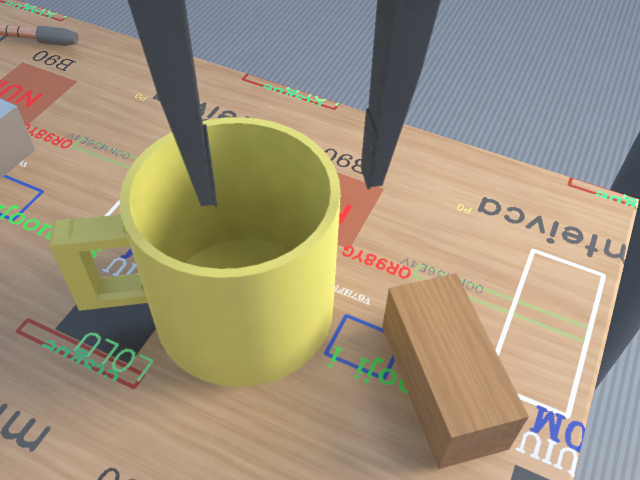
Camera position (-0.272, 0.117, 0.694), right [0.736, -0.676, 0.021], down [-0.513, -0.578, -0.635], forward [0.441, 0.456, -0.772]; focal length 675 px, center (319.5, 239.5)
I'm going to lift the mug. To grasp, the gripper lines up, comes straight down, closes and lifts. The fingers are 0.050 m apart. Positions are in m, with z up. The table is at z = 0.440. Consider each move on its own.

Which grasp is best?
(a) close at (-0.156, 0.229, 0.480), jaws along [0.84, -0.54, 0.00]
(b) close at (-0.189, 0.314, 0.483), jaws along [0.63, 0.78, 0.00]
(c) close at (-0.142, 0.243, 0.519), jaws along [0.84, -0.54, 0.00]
(a)

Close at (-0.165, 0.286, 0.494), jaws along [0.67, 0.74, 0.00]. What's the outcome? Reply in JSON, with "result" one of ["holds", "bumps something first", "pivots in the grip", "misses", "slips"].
{"result": "holds"}

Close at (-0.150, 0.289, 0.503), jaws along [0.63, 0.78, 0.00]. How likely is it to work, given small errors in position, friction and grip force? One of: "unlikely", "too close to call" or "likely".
likely

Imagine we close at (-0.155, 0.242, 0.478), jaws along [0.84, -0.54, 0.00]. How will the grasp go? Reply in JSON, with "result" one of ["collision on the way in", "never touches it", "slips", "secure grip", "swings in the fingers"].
{"result": "secure grip"}

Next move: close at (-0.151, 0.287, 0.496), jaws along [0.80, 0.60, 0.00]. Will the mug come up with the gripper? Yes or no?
Yes

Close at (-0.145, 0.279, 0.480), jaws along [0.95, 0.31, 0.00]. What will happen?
It's held firmly, and lifts cleanly.
